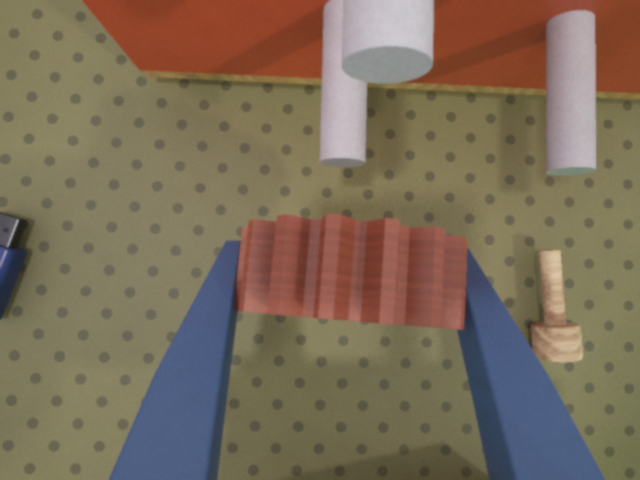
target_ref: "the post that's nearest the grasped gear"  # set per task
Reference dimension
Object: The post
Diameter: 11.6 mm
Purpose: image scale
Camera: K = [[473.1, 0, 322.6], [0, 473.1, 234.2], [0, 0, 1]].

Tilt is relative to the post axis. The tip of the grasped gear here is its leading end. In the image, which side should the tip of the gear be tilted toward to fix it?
Left
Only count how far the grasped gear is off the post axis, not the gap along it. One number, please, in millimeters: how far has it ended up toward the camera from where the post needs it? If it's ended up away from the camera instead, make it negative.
+6.7 mm
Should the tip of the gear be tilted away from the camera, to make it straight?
No
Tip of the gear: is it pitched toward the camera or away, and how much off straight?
Away, 6°
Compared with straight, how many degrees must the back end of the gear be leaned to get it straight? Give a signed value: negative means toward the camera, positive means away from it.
+6°
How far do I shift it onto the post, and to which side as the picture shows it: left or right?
3.1 mm to the left
